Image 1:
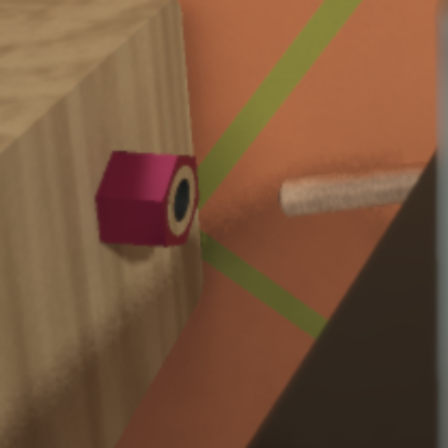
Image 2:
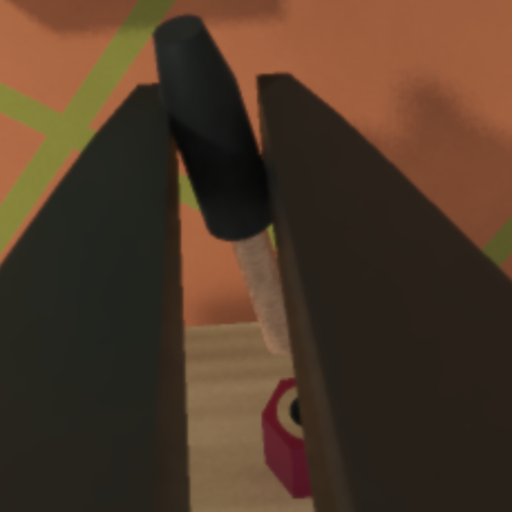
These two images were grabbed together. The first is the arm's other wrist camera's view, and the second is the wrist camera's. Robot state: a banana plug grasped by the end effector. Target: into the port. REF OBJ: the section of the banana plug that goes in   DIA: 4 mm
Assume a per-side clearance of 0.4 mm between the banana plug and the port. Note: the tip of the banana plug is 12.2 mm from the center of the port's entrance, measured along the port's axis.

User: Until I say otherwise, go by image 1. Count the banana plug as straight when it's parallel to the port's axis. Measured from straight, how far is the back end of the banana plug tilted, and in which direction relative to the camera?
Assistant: 6.4°, toward the camera

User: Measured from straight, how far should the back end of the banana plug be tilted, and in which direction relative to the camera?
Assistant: 6.4°, away from the camera

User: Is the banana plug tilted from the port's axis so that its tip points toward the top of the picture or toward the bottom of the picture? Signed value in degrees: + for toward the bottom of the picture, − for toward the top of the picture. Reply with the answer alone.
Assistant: +9.7

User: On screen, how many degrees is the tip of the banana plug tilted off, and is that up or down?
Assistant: 9.7°, down

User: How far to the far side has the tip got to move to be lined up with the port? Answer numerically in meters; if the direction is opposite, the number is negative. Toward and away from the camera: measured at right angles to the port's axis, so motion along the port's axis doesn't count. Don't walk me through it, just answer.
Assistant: +0.0029

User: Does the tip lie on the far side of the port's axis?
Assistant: No

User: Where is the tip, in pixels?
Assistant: (282, 198)

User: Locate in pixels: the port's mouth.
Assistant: (181, 200)

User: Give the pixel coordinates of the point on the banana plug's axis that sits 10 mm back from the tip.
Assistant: (372, 187)

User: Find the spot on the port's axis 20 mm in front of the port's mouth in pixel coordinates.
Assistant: (359, 212)

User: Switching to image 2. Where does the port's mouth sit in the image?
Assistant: (310, 411)

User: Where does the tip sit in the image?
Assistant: (286, 344)

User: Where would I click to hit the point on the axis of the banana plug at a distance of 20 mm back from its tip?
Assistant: (236, 198)

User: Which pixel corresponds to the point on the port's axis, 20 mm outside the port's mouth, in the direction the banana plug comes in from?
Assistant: (302, 272)

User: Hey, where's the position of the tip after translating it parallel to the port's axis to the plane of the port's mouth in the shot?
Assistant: (291, 427)

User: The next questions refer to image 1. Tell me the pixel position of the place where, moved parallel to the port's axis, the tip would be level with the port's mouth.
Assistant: (173, 191)

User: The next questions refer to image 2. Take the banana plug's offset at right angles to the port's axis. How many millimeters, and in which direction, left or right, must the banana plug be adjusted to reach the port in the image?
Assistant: 2.2 mm, right

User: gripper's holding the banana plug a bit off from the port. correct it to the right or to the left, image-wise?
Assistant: to the right

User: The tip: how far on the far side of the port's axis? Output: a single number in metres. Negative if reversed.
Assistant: -0.0022

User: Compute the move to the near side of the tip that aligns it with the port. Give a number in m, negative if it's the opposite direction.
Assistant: -0.0022
